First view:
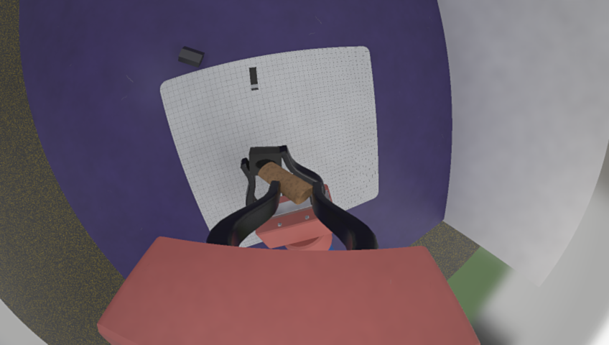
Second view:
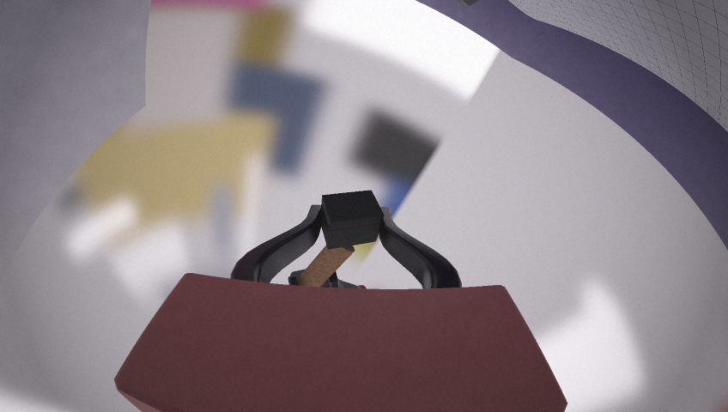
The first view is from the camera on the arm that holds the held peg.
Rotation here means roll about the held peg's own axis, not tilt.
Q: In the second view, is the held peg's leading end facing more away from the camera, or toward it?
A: toward
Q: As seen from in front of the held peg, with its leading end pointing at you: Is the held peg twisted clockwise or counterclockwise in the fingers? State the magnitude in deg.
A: 26.8° clockwise
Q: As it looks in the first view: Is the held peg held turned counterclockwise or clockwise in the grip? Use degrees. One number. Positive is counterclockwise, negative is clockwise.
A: 26.8
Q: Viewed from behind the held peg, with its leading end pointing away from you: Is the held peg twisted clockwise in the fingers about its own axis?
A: no
